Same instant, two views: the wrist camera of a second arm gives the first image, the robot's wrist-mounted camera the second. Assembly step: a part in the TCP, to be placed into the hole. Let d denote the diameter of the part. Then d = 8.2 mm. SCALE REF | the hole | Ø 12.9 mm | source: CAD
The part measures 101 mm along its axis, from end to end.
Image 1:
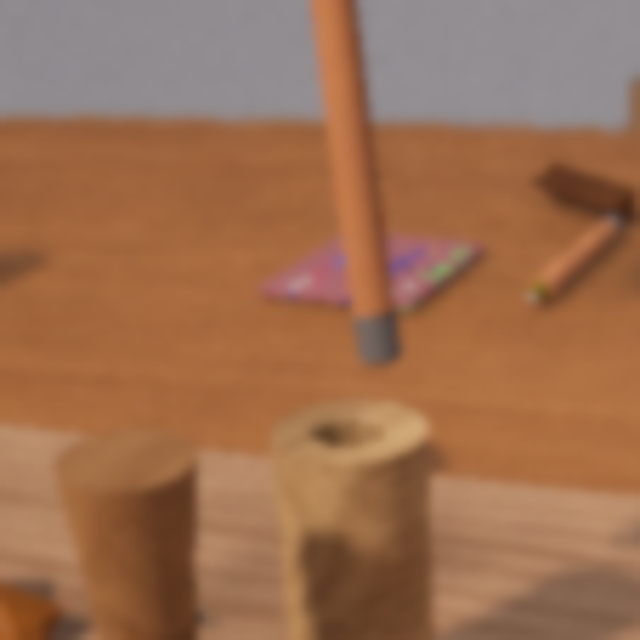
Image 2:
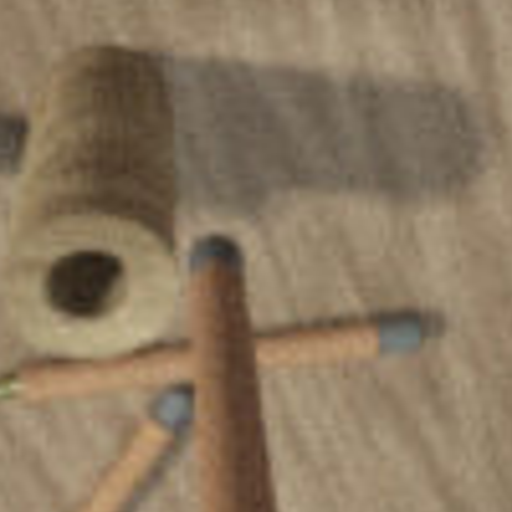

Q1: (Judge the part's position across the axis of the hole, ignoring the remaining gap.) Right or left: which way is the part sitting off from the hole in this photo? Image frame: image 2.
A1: right

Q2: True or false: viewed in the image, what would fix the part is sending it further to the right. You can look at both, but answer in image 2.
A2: False

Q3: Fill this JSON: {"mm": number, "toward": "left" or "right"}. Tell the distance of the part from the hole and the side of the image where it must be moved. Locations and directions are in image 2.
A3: {"mm": 18.9, "toward": "left"}

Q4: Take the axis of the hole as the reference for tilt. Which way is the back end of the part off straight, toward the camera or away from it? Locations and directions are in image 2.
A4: Toward the camera, by 6.9°.

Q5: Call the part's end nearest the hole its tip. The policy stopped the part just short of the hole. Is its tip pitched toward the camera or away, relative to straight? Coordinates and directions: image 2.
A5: Its tip is pitched away from the camera.

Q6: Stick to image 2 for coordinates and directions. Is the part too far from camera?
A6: No

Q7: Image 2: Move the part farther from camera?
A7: Yes
